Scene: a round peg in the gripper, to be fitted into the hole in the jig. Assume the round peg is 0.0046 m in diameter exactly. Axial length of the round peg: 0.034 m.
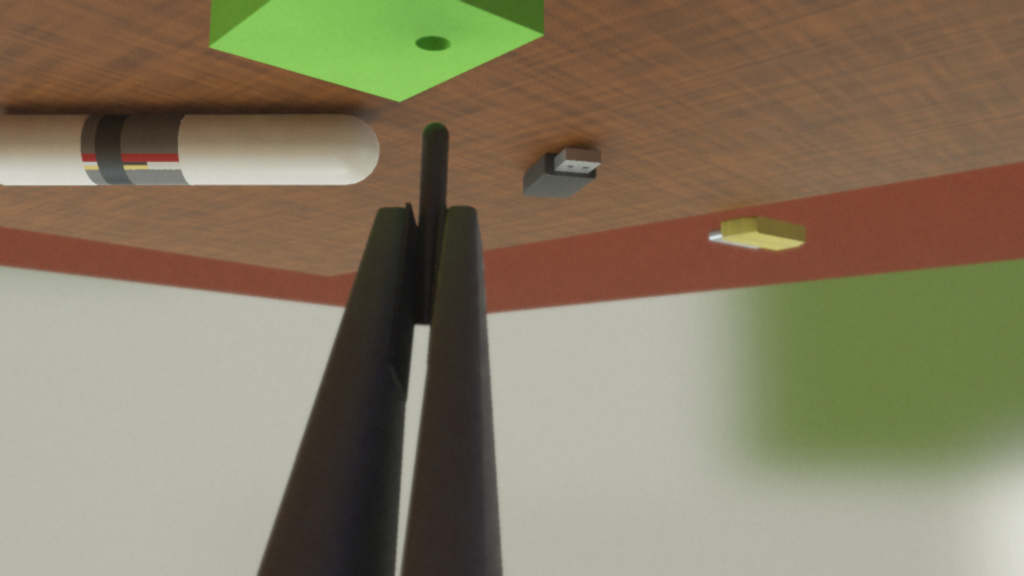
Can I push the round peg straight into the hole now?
No. Tilt the round peg's rear end 3° closer to the camera, pivoting on its tip. Shift the round peg 0.07 cm left and 0.06 cm closer to the camera. Then slide it straight in.
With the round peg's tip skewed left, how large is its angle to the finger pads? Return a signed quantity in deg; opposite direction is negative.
-2
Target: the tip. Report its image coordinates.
(436, 122)
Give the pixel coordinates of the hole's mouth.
(433, 43)
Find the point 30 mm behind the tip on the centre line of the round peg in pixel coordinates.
(428, 299)
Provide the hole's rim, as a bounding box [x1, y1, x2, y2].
[415, 36, 451, 51]
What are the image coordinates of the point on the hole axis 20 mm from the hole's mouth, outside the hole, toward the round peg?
(431, 156)
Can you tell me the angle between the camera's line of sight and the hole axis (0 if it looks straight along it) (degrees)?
66°
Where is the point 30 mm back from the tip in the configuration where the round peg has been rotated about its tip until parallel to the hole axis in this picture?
(434, 298)
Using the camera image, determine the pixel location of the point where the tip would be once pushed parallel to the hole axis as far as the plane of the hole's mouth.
(437, 45)
